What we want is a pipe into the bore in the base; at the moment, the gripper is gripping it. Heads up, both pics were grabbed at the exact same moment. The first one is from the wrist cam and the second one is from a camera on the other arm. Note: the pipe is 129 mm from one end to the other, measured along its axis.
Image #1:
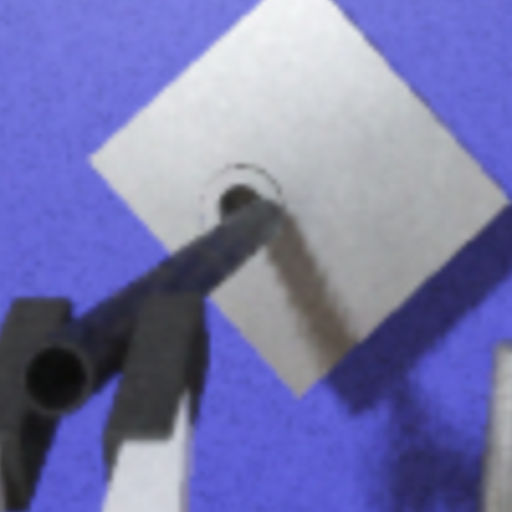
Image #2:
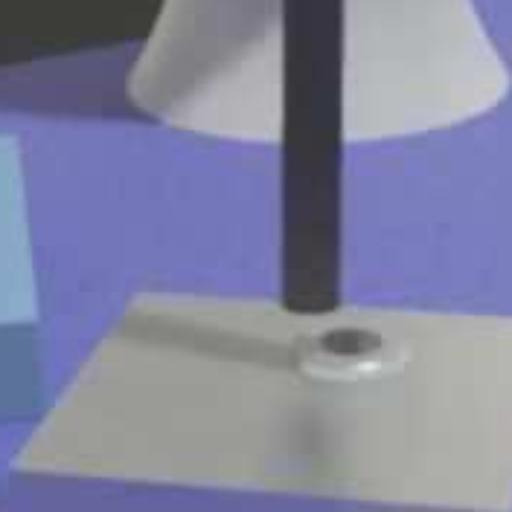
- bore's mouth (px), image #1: [240, 207]
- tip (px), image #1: [263, 219]
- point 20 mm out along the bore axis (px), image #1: [224, 220]
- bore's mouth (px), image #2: [349, 341]
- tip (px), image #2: [310, 304]
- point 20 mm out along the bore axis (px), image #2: [347, 205]
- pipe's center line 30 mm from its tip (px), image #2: [312, 90]
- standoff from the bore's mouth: 6.5 mm
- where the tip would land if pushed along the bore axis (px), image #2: [311, 348]
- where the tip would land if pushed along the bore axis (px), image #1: [267, 215]
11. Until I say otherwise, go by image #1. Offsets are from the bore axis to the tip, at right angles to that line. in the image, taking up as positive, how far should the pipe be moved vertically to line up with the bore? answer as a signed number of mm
+1.4 mm
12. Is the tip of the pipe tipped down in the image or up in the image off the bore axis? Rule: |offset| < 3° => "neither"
neither
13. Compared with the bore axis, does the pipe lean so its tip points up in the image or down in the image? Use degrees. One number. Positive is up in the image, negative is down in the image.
+1
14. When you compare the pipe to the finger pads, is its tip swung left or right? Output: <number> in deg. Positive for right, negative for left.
+2
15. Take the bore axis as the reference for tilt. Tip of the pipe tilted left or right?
Right
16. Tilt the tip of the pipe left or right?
Left
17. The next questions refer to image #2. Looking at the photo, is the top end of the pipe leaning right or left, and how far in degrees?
Right, 2°
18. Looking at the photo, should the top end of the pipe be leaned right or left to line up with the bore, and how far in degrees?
Left, 2°
